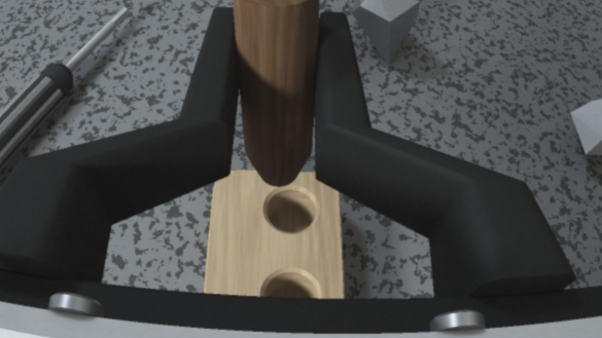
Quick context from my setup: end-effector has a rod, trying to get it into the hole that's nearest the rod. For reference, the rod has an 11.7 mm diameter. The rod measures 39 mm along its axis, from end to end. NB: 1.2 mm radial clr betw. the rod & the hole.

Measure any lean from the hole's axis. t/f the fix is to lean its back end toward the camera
true

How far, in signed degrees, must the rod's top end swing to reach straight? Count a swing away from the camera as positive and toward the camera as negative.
-7°

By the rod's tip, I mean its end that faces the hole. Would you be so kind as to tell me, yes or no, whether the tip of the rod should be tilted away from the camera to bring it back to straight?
Yes

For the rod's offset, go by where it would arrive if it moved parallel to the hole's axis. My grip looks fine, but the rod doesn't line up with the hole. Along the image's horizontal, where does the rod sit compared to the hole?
To the left of it.

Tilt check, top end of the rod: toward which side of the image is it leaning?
Left

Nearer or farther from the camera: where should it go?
nearer

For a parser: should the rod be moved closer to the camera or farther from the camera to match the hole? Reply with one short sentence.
It should be moved closer to the camera.
